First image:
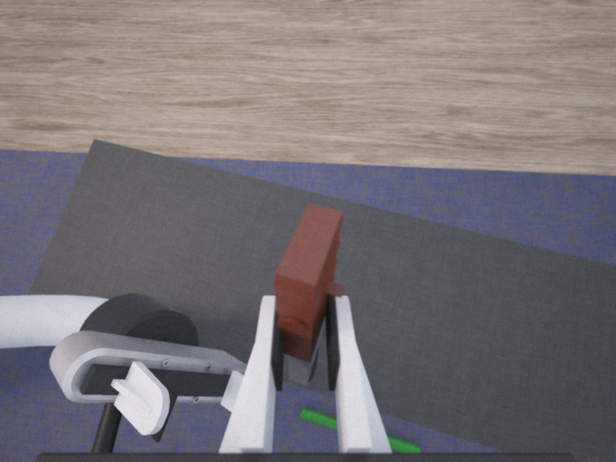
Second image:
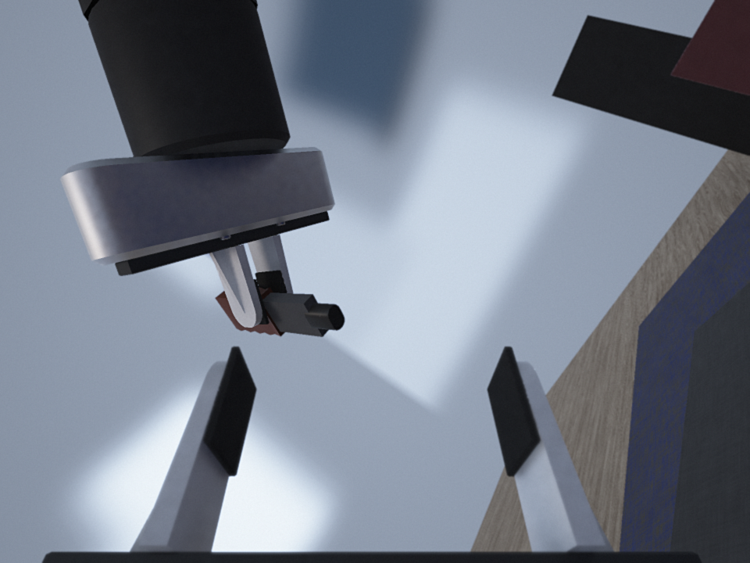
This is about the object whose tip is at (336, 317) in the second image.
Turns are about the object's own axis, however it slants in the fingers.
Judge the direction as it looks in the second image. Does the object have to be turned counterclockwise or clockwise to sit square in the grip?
clockwise
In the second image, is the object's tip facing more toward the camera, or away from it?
toward
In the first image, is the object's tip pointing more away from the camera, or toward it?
away
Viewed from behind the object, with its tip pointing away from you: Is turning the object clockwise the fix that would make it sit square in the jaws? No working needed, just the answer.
no
